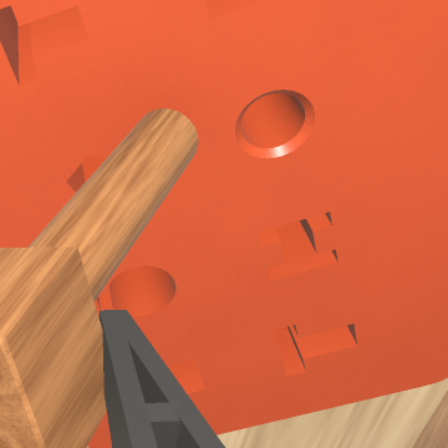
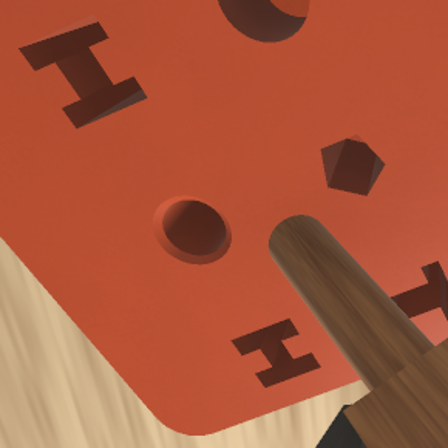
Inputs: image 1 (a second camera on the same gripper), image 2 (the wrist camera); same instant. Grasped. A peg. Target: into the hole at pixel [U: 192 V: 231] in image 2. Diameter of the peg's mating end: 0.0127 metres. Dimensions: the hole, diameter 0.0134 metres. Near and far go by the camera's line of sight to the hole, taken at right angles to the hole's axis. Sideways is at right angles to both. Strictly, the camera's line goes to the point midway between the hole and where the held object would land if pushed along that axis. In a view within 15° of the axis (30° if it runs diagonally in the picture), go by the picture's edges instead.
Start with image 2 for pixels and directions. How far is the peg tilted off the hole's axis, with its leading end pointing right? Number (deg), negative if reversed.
-25

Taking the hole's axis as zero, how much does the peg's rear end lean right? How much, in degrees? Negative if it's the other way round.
25
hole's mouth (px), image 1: (274, 125)
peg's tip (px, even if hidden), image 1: (168, 136)
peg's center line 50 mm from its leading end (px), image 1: (62, 272)
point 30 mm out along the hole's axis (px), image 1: (324, 212)
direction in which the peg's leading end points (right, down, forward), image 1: [0.46, -0.48, 0.75]
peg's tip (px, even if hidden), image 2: (297, 241)
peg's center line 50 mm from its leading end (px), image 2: (402, 368)
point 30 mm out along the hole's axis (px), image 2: (141, 299)
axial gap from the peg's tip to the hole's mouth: 6 mm
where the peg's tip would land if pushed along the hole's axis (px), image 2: (301, 230)
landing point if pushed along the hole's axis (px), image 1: (163, 122)

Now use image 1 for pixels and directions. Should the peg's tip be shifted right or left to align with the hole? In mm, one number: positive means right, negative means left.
20

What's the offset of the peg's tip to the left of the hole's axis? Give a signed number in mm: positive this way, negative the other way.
20
